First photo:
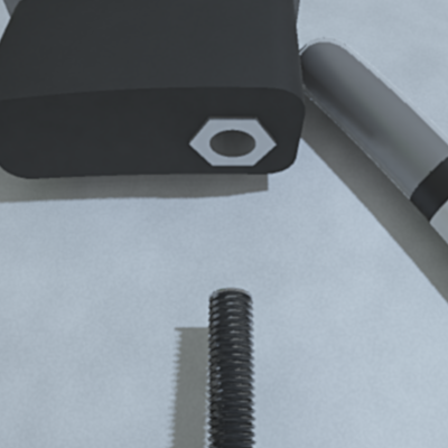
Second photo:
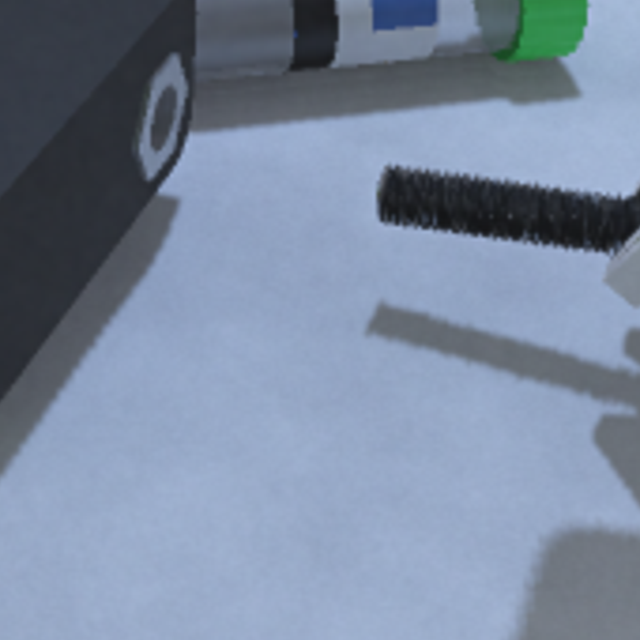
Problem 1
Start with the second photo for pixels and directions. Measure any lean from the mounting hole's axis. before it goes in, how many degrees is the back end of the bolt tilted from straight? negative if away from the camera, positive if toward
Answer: +3°
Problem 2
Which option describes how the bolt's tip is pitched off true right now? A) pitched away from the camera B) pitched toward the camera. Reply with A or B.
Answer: A
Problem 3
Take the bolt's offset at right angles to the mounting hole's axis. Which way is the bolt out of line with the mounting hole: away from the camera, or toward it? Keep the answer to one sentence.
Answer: It is out of line away from the camera.
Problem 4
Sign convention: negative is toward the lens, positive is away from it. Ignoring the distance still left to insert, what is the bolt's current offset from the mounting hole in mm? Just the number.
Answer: 2.4
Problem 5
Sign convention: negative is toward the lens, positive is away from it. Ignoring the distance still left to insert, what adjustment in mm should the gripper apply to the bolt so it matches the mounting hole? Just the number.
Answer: -2.4
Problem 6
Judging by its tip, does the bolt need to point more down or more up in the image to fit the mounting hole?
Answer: up
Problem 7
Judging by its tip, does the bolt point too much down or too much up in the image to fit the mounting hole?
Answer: down
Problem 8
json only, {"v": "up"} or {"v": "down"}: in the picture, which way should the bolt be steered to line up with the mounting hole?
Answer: {"v": "up"}
